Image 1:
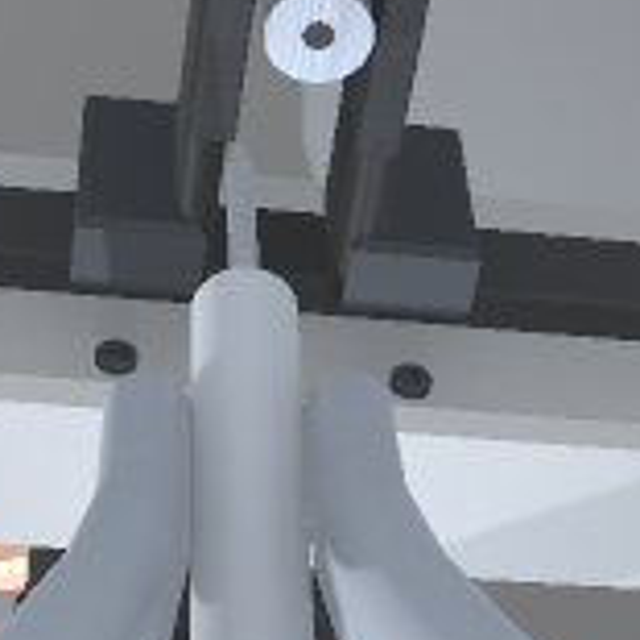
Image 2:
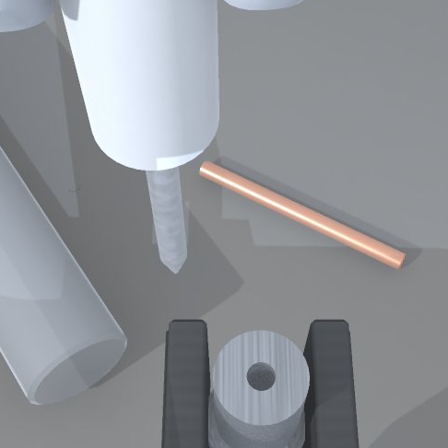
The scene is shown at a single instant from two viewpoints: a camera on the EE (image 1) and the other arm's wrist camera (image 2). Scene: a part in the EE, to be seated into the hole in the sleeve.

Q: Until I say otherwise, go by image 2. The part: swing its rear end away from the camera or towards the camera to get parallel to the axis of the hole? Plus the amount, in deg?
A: towards, 1.2°

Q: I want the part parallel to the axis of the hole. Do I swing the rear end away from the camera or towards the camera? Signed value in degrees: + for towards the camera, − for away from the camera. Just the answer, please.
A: 1.2

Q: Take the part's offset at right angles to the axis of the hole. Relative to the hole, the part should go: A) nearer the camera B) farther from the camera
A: A

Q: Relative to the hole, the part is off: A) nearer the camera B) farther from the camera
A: B

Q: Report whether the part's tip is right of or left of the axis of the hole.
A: left

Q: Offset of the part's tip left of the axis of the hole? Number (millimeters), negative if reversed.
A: 8.7
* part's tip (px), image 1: [240, 144]
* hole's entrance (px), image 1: [318, 35]
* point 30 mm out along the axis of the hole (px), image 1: [333, 211]
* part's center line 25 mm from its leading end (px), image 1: [244, 313]
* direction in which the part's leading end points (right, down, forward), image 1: [0.00, -0.61, 0.79]
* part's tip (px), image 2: [175, 272]
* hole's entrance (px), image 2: [261, 376]
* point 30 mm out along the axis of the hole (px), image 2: [273, 271]
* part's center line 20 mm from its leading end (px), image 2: [160, 153]
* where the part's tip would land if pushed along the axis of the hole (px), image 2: [187, 356]
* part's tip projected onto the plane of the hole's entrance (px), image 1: [236, 7]
